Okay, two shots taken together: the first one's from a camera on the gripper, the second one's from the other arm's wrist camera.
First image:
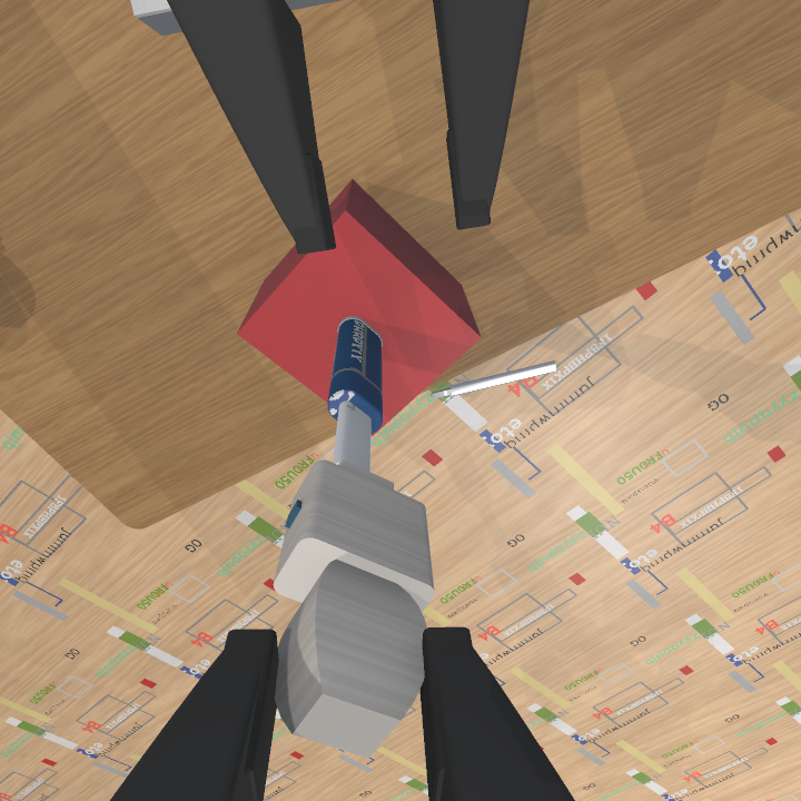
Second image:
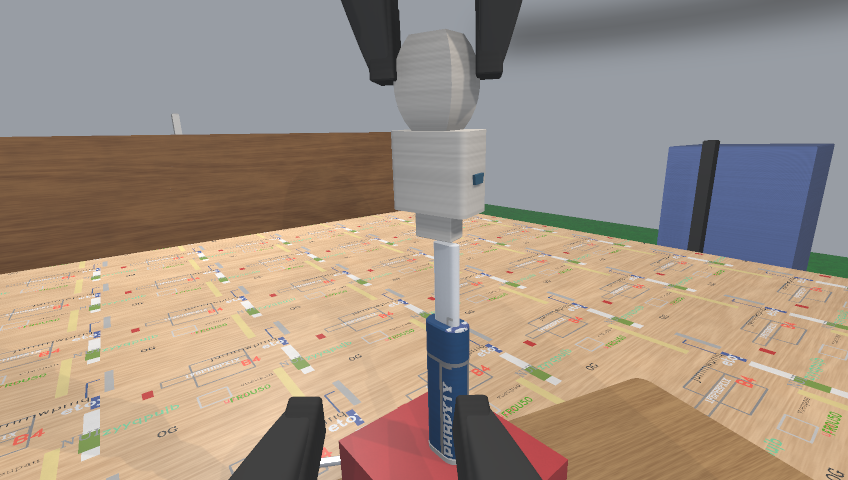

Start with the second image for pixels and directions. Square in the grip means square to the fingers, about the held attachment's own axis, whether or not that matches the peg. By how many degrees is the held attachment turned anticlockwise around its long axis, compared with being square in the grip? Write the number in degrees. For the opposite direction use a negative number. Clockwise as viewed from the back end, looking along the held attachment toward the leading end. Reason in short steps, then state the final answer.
Across its leading end, its midline runs from [421, 233] to [457, 240]
Square in the fingers, that would run from [418, 236] to [460, 237]
So it's rolled about 27° clockwise
=> -27

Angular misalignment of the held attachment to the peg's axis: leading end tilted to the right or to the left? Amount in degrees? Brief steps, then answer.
Leading end at [439, 236]
50 mm back along its center line: [437, 106]
If it were straight, that would be at [436, 106]
The difference has a component of 0.5 px to the right
At about 2.71 px/mm, that's 0.5 / 2.71 = 0.2 mm
Its back end leans asin(0.2 / 50) = 0° that way
=> 0 degrees

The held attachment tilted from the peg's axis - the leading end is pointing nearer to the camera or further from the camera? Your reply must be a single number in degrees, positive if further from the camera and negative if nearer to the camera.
4

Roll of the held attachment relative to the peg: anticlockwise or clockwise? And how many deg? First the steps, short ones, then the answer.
Across its leading end, its midline runs from [421, 233] to [457, 240]
Matched to the peg, that would run from [425, 232] to [453, 241]
So it's rolled about 14° anticlockwise
=> 14 degrees anticlockwise

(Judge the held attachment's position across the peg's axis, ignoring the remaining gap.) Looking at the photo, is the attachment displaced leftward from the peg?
Yes

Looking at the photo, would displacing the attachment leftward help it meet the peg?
No
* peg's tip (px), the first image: [351, 476]
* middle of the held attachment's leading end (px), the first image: [361, 482]
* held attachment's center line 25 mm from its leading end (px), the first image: [357, 540]
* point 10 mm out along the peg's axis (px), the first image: [349, 499]
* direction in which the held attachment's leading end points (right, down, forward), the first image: [-0.03, -0.45, 0.89]
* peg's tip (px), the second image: [446, 243]
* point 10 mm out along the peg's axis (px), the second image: [446, 219]
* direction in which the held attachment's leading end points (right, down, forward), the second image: [0.02, 0.95, 0.31]
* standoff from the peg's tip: 2.7 mm
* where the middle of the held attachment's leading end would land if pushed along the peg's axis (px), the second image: [439, 243]
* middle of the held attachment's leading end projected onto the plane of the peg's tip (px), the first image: [361, 476]

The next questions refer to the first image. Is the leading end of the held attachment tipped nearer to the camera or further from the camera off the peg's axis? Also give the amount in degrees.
4 degrees further

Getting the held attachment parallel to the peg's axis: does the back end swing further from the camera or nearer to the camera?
further
